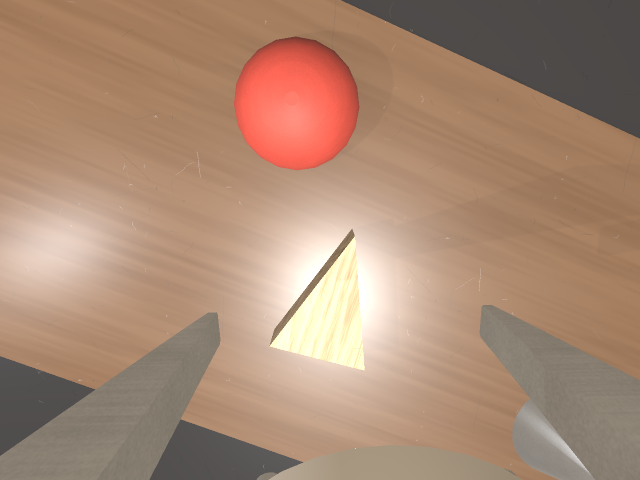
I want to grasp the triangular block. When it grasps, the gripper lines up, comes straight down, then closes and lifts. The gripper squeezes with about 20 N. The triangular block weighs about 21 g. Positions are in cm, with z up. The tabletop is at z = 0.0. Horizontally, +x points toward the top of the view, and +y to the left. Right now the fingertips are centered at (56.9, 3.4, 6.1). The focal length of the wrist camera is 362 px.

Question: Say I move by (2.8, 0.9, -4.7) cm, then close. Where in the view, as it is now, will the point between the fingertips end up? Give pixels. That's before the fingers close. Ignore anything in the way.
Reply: (326, 229)

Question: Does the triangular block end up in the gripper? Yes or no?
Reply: Yes
